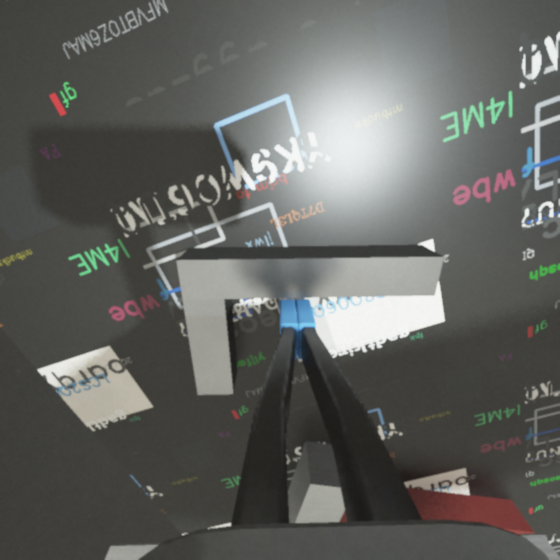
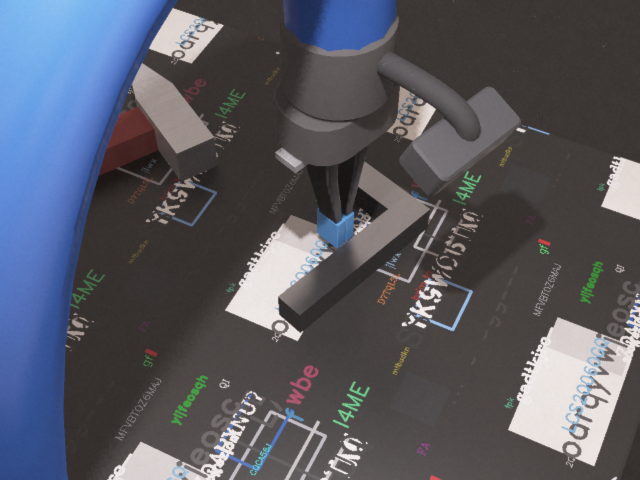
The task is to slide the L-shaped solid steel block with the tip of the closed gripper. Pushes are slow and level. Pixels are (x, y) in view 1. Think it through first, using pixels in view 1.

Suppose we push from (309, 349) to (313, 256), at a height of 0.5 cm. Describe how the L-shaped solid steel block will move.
Center of mass: (274, 294)
Looking along the push, its line passes 2.1 cm right of the center of mass.
Pushing on the right turns it counterclockwise.
Answer: It slides, and turns counterclockwise by about 15° (seen from above).
